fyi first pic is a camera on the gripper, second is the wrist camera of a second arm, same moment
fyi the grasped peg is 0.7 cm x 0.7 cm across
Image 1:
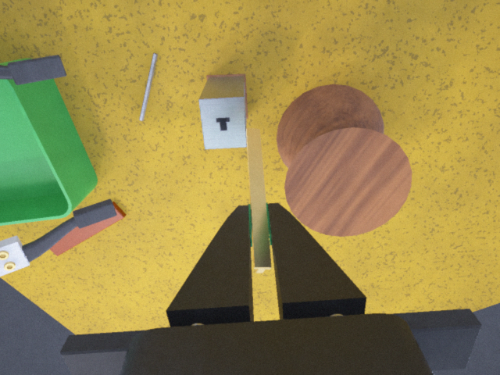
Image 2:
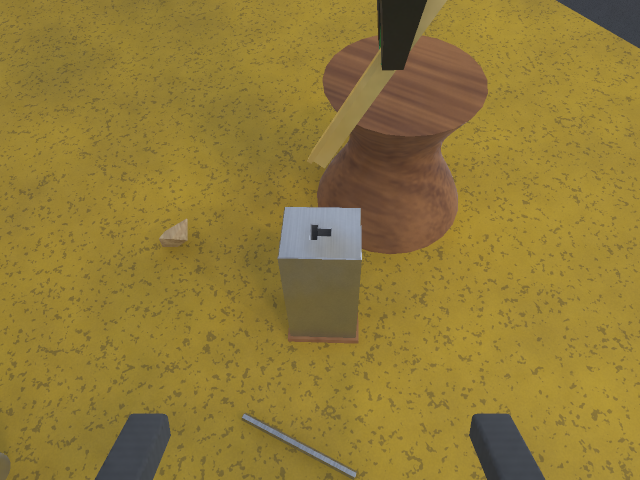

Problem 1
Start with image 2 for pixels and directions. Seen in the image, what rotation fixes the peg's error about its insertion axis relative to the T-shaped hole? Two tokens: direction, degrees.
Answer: anticlockwise 13
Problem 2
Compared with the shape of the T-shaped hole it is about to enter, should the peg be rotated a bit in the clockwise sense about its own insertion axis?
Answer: No
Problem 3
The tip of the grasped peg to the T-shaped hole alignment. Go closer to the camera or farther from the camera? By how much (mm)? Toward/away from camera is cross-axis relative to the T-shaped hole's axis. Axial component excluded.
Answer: Closer, 16.3 mm
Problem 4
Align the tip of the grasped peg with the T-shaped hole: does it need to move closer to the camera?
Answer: Yes
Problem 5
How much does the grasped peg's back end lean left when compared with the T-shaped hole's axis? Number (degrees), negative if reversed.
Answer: -30
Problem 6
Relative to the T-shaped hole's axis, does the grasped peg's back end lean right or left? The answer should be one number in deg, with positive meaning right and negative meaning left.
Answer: +30
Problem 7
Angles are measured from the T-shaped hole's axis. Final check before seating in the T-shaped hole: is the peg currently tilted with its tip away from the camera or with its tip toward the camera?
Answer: It is tilted with its tip 2° away from the camera.
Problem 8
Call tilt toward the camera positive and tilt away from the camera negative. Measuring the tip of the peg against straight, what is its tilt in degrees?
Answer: -2°
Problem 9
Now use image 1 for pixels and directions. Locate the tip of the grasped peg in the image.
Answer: (251, 132)
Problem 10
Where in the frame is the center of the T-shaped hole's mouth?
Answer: (223, 124)
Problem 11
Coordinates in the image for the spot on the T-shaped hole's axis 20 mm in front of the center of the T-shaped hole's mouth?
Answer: (221, 136)
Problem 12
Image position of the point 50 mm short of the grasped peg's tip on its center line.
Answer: (257, 218)
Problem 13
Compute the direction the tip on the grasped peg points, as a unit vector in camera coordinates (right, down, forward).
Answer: [-0.05, -0.85, 0.52]
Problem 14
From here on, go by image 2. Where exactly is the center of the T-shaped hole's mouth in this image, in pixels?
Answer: (320, 231)
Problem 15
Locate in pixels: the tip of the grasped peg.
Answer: (317, 161)
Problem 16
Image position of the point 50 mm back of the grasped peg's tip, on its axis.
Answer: (399, 43)
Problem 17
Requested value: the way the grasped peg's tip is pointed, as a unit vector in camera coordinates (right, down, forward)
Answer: [-0.47, 0.55, 0.69]
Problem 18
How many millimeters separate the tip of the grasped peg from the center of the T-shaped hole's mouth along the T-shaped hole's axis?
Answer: 20.4 mm
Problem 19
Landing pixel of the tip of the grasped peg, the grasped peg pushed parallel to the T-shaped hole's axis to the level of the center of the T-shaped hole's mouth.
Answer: (318, 200)
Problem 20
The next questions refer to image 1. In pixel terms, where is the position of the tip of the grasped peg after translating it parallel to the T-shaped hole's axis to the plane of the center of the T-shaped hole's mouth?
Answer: (251, 120)
